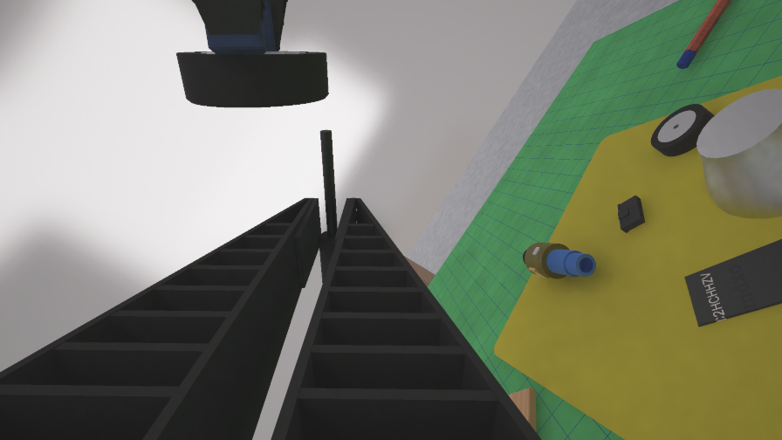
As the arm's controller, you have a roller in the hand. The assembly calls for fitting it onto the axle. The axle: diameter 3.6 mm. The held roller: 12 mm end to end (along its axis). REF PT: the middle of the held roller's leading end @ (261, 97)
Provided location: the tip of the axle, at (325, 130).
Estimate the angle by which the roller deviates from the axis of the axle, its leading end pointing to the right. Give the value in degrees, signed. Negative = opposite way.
0

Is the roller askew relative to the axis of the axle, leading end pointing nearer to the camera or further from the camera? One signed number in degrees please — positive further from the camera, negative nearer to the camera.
1
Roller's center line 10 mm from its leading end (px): (256, 60)
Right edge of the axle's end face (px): (331, 130)
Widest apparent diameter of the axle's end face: 12 px
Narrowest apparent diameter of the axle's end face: 2 px
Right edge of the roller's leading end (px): (328, 96)
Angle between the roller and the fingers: 11°
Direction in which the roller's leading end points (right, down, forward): [-0.01, 0.90, 0.44]
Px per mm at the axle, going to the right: 3.3
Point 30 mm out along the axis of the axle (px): (318, 19)
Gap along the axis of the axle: 9.7 mm
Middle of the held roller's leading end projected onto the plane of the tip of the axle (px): (265, 131)
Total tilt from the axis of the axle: 1°
